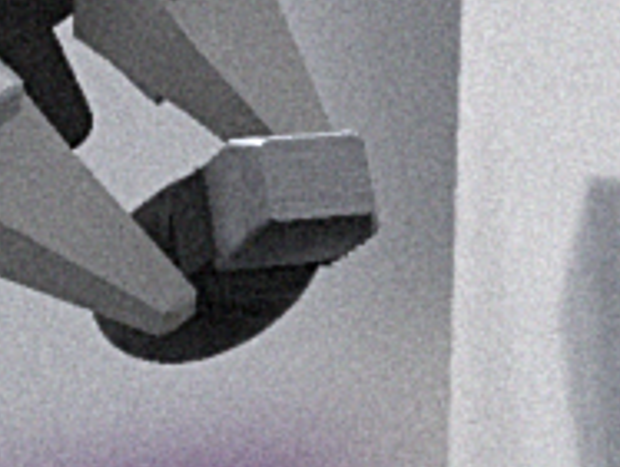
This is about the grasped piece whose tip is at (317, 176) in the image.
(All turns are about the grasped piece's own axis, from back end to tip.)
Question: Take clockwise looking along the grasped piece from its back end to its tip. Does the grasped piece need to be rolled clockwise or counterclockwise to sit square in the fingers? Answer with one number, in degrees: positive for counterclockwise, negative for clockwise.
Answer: -31.7

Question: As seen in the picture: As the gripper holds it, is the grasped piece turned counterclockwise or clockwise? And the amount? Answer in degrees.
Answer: clockwise, 31.7°

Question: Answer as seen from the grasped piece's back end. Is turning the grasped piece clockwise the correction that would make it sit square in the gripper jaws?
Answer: yes
